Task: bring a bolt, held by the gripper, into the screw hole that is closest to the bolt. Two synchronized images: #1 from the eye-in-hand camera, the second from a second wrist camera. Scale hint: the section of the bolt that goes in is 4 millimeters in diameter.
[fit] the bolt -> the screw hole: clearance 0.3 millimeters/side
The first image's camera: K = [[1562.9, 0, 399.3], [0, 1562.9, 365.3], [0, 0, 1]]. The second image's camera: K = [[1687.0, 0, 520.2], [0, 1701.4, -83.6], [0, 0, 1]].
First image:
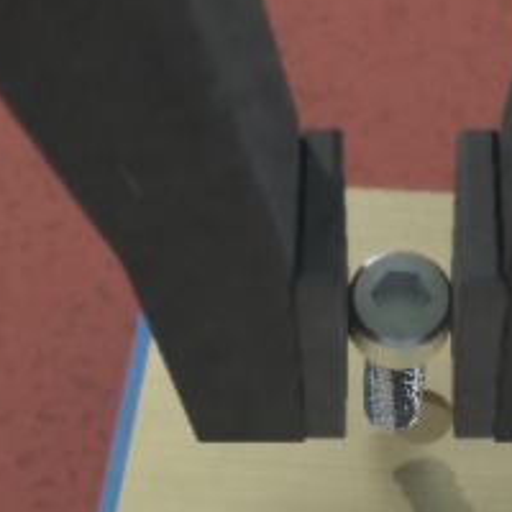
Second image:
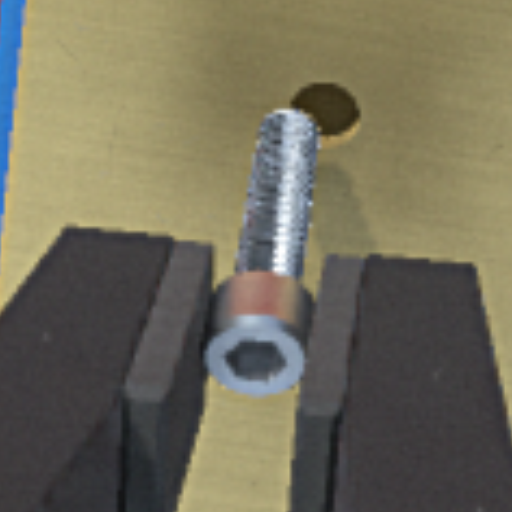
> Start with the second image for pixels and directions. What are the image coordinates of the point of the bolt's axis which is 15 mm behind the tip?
[264, 303]
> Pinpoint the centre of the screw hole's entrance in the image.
[324, 115]
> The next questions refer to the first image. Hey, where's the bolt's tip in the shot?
[391, 406]
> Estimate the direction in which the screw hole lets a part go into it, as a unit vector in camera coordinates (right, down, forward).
[0.00, 0.57, 0.82]
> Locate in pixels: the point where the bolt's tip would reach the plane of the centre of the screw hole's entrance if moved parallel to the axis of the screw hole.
[391, 422]
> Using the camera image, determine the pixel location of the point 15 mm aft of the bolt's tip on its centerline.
[398, 324]
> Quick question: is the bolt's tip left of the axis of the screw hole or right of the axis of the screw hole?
left
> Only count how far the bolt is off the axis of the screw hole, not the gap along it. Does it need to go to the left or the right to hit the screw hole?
right
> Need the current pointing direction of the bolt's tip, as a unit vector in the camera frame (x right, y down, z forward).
[-0.03, 0.35, 0.94]
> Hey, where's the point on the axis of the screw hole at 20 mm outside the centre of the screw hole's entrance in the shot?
[424, 233]
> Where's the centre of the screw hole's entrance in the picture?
[420, 416]
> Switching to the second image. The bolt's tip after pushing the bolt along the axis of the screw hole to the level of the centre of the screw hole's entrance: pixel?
[292, 119]
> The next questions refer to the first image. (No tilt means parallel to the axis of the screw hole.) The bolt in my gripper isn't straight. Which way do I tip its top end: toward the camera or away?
Away from the camera.
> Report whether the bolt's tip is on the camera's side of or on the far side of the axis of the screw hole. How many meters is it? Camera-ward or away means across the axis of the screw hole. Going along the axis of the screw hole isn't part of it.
camera's side, 0.001 m
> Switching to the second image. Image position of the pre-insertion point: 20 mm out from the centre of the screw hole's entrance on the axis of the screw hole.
[289, 271]
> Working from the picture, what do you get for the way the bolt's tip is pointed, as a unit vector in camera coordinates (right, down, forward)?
[-0.02, -0.53, 0.84]
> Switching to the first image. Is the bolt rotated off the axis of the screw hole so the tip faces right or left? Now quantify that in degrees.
left, 2°
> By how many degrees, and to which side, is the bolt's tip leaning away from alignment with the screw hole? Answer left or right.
2 degrees, left
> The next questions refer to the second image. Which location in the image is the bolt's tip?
[289, 132]
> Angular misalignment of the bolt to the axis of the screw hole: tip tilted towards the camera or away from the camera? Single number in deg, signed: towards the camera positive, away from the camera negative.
+14
